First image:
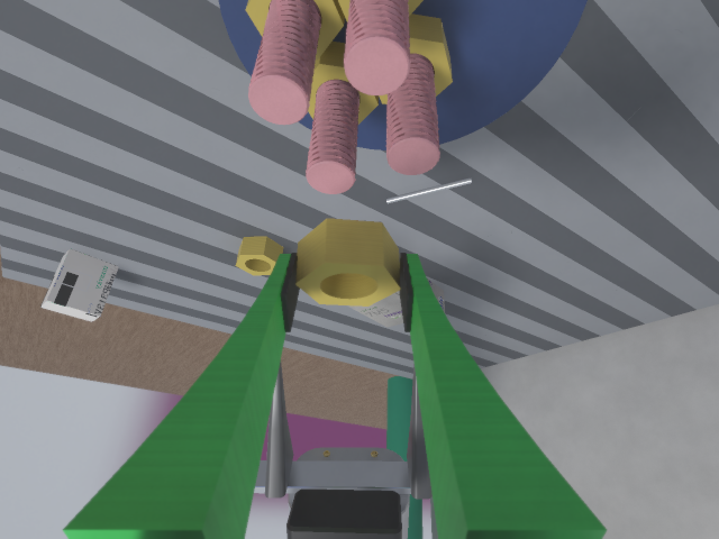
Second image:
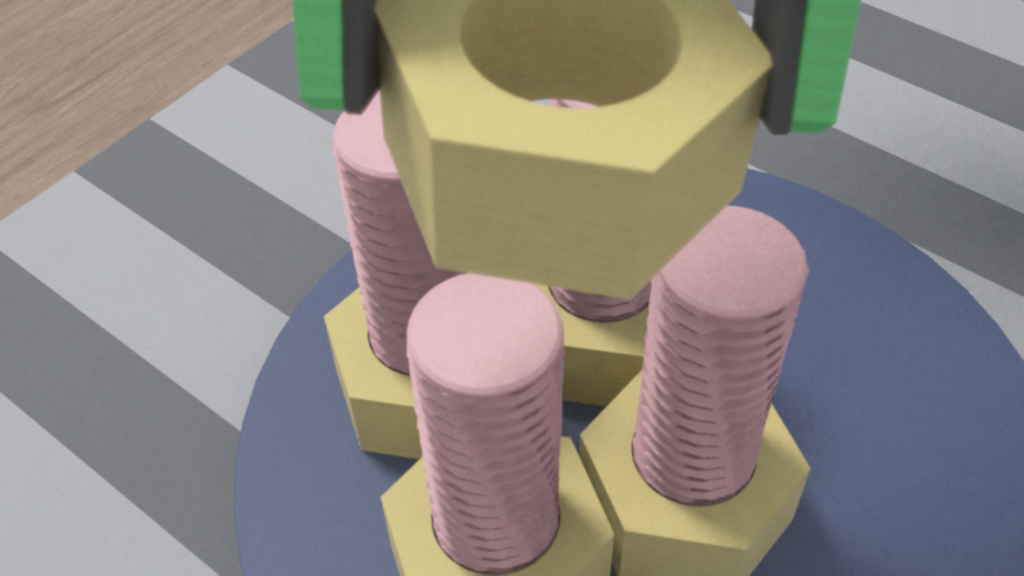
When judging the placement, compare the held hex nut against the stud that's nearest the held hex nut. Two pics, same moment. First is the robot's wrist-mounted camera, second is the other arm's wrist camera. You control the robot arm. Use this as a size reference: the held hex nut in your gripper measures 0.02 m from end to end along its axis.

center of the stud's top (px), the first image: (330, 179)
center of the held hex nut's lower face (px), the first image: (349, 245)
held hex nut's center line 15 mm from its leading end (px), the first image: (349, 275)
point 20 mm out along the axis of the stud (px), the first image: (327, 213)
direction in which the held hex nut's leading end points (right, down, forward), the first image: [-0.01, -0.88, 0.48]
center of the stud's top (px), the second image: (484, 327)
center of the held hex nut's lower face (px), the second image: (559, 165)
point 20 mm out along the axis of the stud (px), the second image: (478, 236)
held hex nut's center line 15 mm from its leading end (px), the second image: (567, 71)
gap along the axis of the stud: 35.4 mm
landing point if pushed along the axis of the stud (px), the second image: (556, 340)
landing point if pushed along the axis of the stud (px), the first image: (352, 182)
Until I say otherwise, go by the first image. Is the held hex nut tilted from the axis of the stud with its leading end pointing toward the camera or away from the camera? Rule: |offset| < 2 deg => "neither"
neither
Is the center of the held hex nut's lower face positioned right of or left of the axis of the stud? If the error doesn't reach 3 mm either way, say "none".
right
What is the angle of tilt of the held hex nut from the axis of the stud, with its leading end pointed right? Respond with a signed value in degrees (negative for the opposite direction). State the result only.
-2.9
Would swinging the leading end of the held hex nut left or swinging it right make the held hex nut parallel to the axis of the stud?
right
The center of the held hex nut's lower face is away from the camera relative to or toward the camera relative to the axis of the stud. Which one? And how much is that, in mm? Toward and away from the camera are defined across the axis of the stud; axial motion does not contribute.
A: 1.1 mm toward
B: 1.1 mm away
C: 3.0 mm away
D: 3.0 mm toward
B
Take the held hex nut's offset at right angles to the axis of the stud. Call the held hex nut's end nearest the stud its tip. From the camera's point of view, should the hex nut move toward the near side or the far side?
Toward the near side.
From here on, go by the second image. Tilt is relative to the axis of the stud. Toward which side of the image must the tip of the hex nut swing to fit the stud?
Right
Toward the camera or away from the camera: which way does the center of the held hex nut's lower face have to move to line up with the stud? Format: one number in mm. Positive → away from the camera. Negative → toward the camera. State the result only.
2.7
